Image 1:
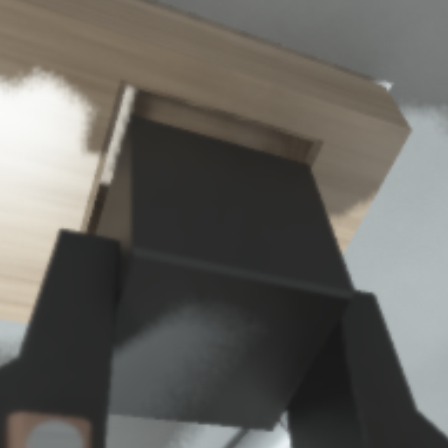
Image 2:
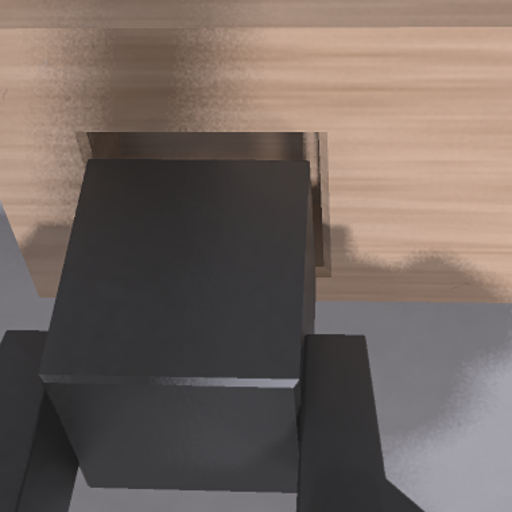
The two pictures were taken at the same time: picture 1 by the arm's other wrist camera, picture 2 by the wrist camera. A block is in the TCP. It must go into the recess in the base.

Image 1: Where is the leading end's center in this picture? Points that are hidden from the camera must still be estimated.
[195, 212]
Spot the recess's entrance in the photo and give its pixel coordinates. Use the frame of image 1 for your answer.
[196, 198]
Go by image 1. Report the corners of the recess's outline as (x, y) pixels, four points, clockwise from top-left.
[126, 89], [315, 145], [249, 283], [82, 249]
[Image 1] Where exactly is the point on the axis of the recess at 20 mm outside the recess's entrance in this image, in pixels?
[205, 278]
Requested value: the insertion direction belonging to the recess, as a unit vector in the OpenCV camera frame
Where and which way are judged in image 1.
[-0.19, -0.65, 0.73]
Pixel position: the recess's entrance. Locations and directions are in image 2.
[212, 210]
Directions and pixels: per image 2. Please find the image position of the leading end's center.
[210, 223]
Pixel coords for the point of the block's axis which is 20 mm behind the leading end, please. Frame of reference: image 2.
[193, 354]
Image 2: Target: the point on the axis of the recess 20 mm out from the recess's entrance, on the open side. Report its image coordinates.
[197, 337]
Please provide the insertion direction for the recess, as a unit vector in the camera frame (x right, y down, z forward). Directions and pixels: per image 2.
[0.04, -0.75, 0.67]
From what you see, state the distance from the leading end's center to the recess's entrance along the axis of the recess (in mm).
2.9
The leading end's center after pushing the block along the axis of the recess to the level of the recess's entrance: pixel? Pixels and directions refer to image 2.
[212, 206]
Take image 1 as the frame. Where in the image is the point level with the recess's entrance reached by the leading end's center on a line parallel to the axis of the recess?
[194, 202]
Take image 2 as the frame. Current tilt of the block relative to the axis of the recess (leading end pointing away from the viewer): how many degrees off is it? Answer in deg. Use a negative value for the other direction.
0
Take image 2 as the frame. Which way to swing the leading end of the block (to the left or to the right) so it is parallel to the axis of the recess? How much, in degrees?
0°
